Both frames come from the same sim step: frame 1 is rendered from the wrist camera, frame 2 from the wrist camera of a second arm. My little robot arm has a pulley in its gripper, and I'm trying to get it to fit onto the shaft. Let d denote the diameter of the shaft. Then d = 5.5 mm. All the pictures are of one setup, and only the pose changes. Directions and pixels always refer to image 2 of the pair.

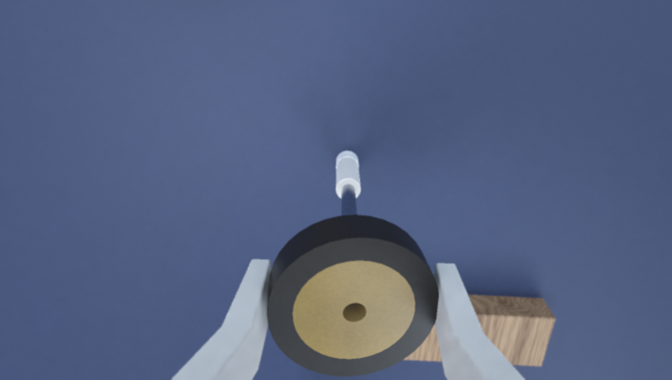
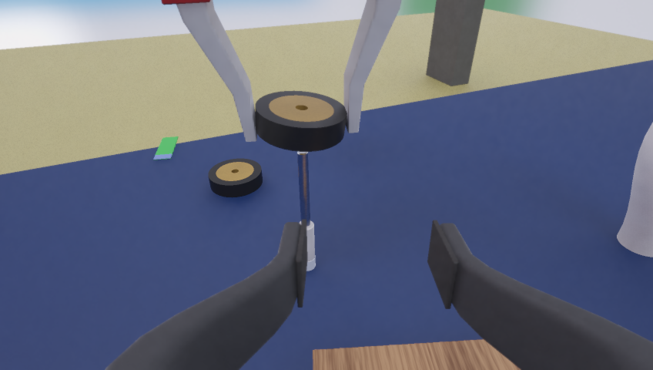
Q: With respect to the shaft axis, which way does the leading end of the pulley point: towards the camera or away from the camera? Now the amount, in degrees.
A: Away, 2 degrees
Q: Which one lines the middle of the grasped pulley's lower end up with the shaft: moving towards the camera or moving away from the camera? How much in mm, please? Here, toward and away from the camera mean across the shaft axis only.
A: Away, 1.9 mm
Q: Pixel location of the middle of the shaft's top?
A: (302, 151)
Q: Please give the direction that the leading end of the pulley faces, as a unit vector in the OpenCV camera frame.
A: [-0.10, 0.82, 0.56]

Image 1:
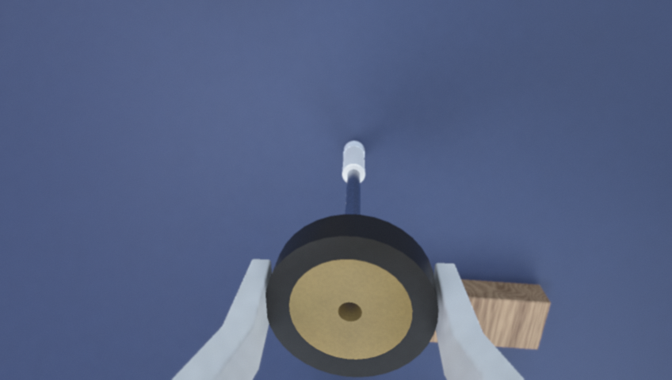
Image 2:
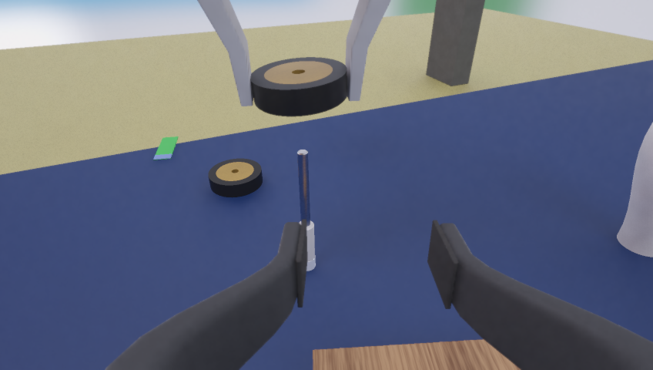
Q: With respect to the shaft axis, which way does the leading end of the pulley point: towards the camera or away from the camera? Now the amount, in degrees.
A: Away, 2 degrees
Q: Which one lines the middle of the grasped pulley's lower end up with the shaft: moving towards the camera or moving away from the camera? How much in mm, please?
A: Away, 2.3 mm
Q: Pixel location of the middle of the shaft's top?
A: (302, 151)
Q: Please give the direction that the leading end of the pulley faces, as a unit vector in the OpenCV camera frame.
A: [0.07, 0.82, 0.57]

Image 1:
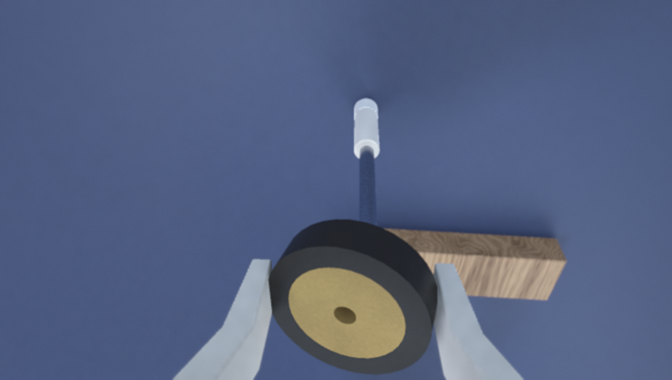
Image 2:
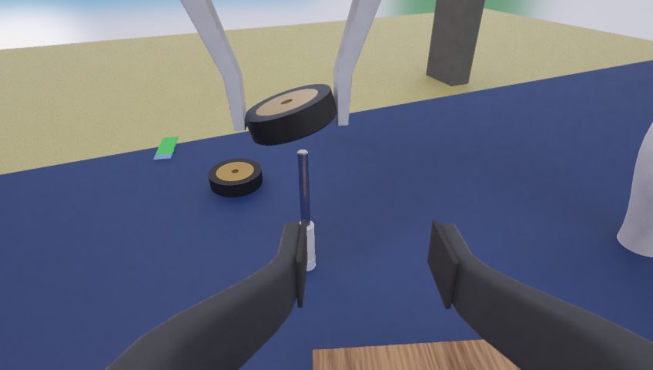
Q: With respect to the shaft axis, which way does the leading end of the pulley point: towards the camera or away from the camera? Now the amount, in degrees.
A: Towards, 5 degrees
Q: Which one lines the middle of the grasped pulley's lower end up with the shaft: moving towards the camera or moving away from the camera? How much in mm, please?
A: Away, 1.7 mm
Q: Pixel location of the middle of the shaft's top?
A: (302, 151)
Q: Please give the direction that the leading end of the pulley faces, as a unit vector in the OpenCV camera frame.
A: [0.29, 0.83, 0.47]

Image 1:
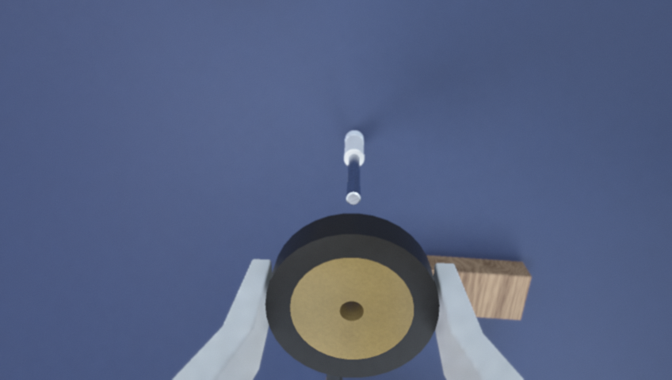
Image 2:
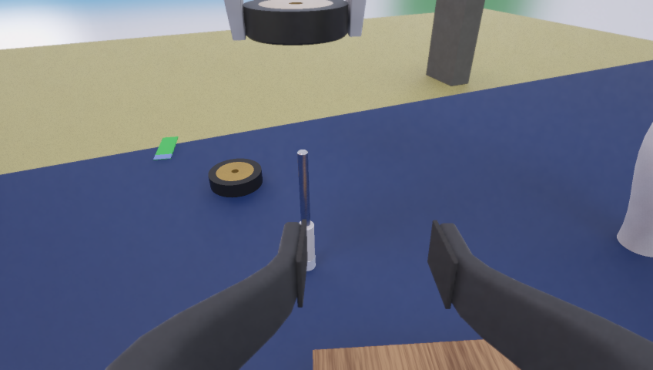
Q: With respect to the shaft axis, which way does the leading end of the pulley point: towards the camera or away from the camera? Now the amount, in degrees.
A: 0 degrees
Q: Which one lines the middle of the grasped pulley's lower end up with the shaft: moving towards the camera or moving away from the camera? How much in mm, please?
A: 0.0 mm
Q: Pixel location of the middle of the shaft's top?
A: (302, 151)
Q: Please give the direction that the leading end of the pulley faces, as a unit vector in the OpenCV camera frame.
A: [0.01, 0.84, 0.54]

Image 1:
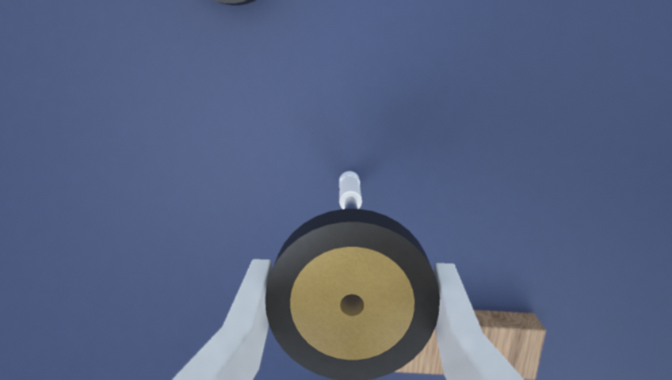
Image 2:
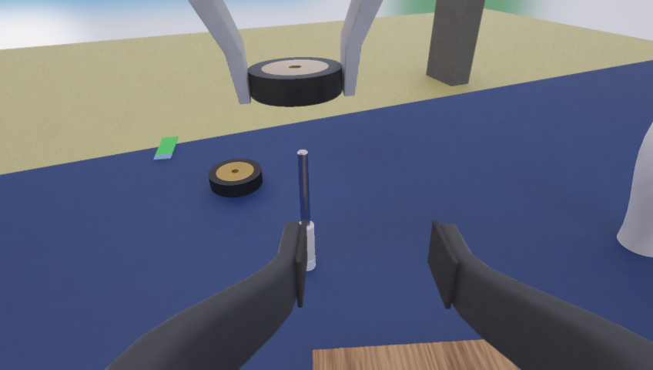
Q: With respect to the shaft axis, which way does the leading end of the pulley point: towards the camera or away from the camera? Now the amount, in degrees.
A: Towards, 3 degrees
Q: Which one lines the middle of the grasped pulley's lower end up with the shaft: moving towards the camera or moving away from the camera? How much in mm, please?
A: Towards, 2.7 mm
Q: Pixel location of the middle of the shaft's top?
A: (302, 151)
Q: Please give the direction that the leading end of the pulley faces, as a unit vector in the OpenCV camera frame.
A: [0.03, 0.87, 0.50]

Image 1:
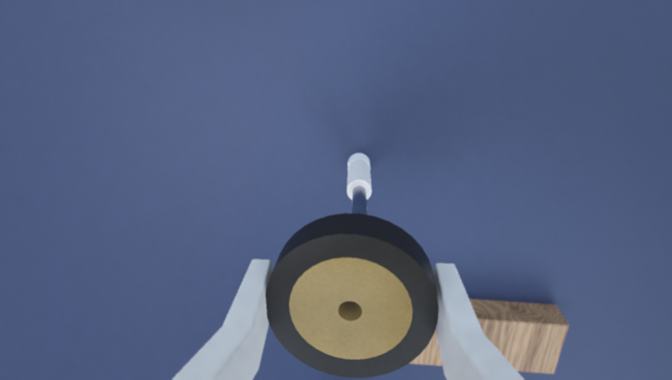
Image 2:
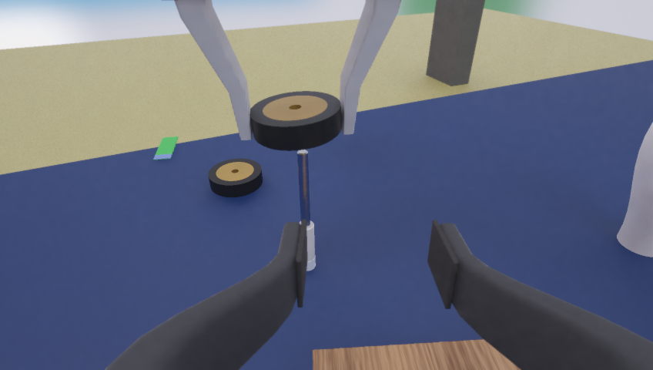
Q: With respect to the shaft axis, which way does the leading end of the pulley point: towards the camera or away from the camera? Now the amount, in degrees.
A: 0 degrees
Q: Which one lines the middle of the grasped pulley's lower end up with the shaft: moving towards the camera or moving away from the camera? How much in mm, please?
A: Away, 1.9 mm
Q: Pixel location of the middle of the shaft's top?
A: (302, 151)
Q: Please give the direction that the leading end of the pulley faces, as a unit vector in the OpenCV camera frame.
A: [0.07, 0.83, 0.55]
